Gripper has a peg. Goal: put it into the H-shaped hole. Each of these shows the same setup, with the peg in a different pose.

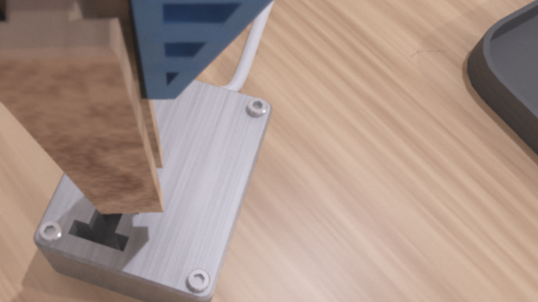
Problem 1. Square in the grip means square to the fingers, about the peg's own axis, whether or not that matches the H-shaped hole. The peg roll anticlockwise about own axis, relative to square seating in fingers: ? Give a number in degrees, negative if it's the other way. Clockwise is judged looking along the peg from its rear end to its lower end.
+0.1
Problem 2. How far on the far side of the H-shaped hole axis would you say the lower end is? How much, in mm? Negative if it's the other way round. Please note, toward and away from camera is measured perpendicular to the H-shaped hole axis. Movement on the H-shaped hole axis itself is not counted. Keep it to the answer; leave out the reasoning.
+2.5
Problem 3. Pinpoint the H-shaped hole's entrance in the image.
[106, 217]

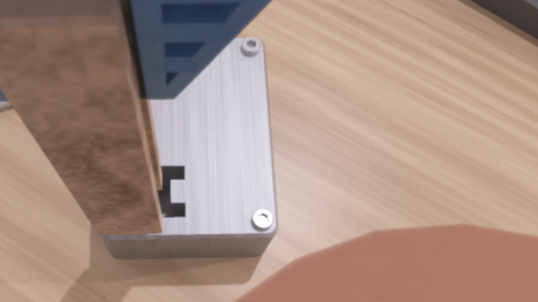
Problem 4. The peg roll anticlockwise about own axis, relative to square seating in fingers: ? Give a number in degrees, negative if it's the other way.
0.0
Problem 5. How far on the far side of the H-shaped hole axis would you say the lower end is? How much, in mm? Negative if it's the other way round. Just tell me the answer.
-9.5
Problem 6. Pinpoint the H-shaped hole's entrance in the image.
[157, 191]

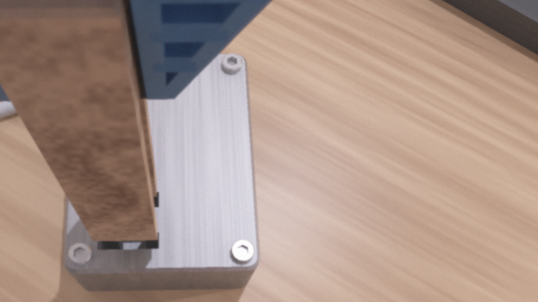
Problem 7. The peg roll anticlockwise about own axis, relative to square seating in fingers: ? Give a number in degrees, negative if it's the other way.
0.0
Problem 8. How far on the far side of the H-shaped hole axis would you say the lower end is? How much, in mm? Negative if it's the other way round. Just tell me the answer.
0.0
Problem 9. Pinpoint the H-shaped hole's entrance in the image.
[128, 220]

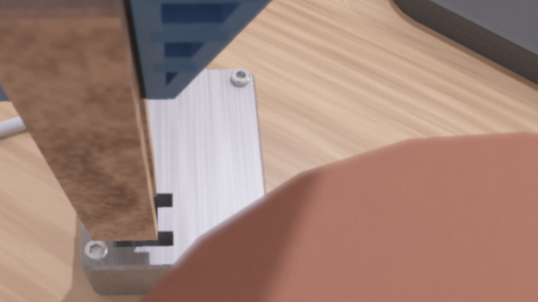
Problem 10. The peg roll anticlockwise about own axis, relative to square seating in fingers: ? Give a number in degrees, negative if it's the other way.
0.0
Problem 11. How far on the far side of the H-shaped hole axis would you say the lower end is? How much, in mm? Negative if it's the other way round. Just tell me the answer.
-1.6
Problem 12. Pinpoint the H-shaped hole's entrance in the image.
[143, 219]

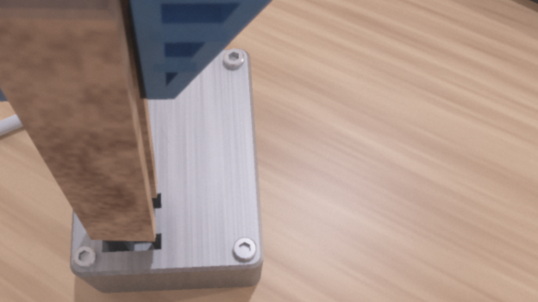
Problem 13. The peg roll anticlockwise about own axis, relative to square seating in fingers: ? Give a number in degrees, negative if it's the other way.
-2.2
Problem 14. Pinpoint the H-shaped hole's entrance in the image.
[131, 222]

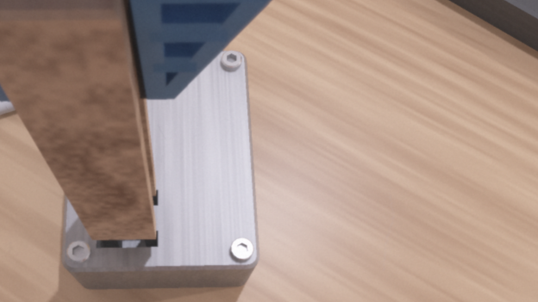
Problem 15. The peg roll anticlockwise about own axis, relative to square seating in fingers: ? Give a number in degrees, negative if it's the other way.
0.0
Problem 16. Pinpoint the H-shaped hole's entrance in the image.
[127, 218]
